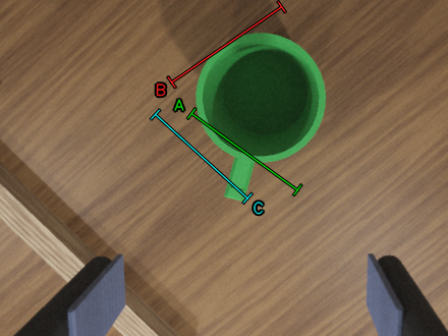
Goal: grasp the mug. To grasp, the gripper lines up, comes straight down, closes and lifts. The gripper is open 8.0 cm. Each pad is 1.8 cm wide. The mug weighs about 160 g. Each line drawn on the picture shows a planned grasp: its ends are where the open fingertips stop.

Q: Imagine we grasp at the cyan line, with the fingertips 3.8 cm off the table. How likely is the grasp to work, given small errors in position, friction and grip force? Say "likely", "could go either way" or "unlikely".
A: likely
